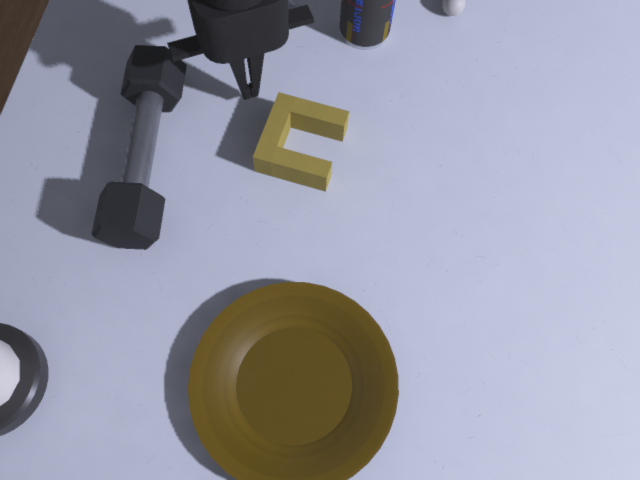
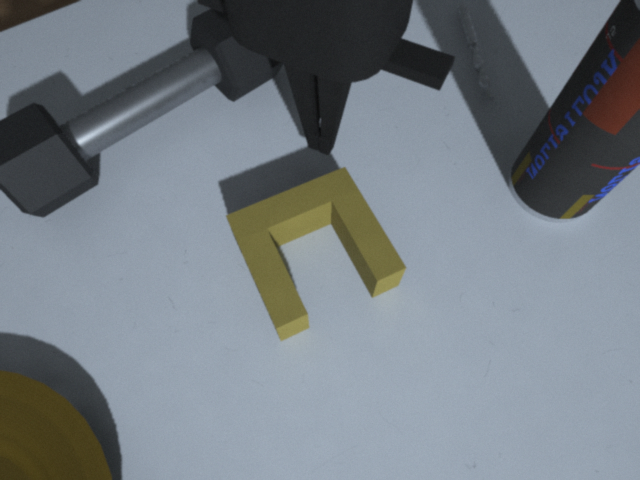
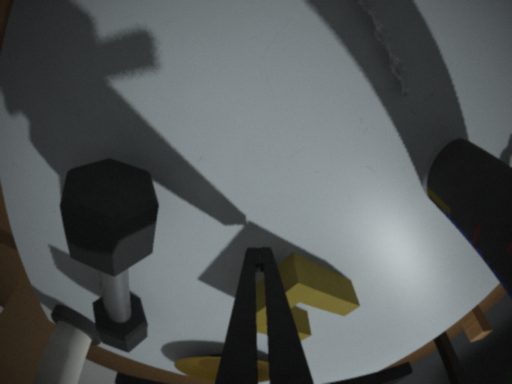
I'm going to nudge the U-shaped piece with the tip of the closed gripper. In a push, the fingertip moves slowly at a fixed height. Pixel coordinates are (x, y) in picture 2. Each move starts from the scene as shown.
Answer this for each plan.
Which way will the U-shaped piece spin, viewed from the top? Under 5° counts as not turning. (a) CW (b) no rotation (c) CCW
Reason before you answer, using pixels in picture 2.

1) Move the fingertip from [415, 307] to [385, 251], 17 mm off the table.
Center of mass: [309, 243]
Looking along the push, its line passes 36 mm right of the center of mass.
Pushing on the right turns it counterclockwise.
Answer: c

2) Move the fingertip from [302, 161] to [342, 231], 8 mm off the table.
Center of mass: [309, 243]
Looking along the push, its line passes 21 mm left of the center of mass.
Pushing on the left turns it clockwise.
Answer: a

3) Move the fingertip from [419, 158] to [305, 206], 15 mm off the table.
Center of mass: [309, 243]
Looking along the push, its line passes 22 mm right of the center of mass.
Pushing on the right turns it counterclockwise.
Answer: c
